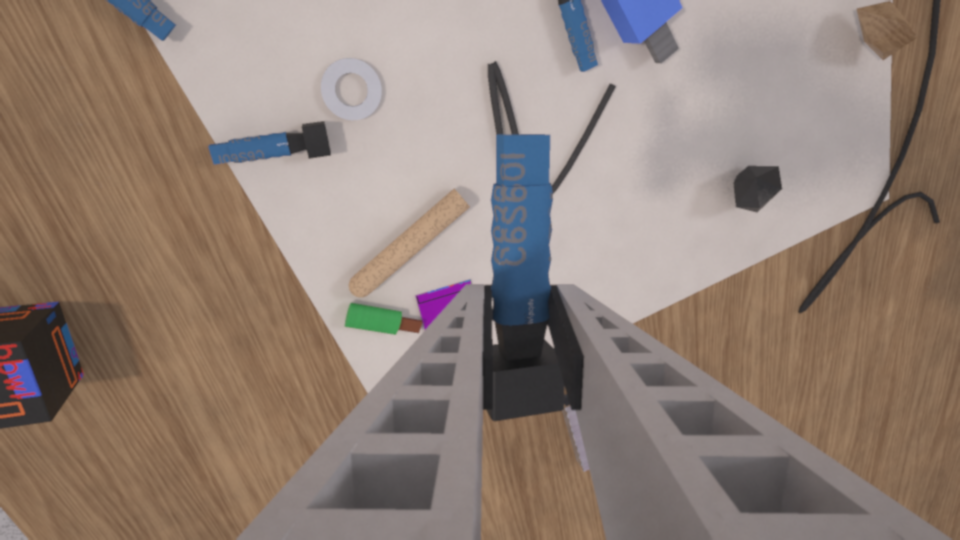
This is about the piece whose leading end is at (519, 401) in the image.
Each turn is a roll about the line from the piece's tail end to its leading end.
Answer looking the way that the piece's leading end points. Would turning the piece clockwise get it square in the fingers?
yes
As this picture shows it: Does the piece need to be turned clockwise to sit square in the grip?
yes
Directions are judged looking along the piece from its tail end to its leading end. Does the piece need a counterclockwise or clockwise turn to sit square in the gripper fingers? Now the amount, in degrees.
clockwise, 16 degrees
